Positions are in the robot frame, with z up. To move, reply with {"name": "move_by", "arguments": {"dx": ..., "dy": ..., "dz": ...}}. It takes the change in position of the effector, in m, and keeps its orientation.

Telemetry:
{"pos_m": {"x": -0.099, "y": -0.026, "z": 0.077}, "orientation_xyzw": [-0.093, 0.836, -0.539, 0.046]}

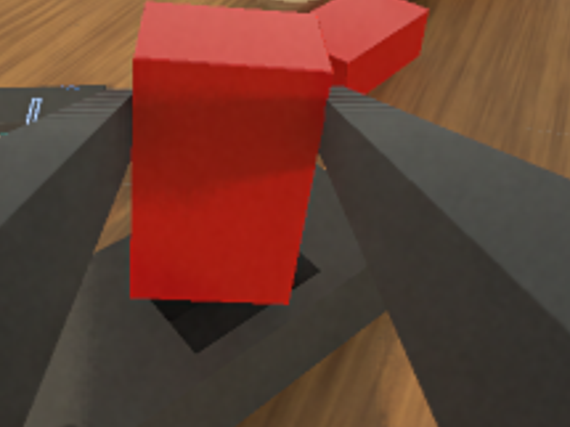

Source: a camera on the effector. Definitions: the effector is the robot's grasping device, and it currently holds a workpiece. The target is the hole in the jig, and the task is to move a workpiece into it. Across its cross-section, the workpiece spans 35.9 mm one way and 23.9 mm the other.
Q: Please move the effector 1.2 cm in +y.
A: {"name": "move_by", "arguments": {"dx": 0.000, "dy": 0.012, "dz": 0.000}}
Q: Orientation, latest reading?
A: [-0.093, 0.836, -0.539, 0.046]
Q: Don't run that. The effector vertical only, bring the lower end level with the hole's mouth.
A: {"name": "move_by", "arguments": {"dx": 0.000, "dy": 0.000, "dz": -0.008}}
